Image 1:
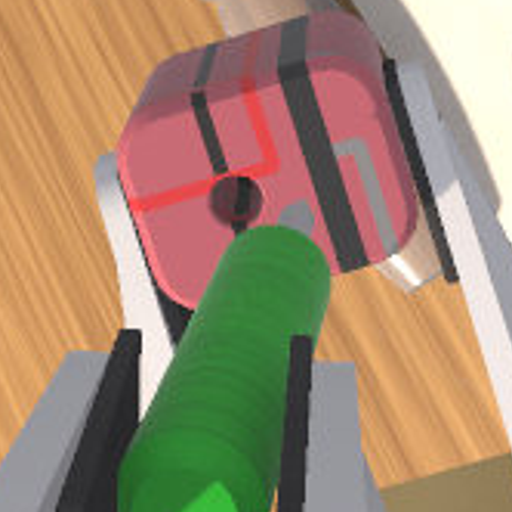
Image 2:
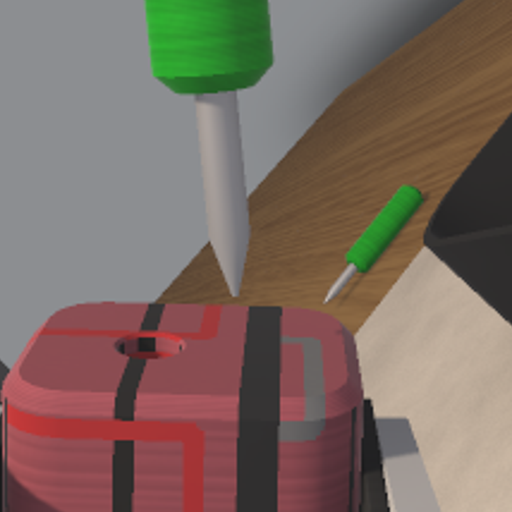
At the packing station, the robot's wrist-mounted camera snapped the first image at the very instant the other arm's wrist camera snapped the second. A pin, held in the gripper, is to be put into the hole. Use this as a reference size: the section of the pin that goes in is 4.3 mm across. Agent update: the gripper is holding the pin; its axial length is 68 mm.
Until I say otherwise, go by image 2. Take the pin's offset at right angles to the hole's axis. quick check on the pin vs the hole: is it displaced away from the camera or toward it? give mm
toward the camera, 1 mm

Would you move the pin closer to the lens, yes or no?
No

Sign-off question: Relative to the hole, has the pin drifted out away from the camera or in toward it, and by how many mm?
In toward the camera, 1 mm

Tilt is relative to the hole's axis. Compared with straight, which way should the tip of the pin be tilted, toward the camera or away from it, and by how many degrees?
Away from the camera, 2°

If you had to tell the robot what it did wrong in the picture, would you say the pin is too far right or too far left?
I'd say it's too far right.

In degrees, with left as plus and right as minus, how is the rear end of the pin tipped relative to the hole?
+7°

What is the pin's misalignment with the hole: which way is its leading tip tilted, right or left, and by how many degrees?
Right, 7 degrees
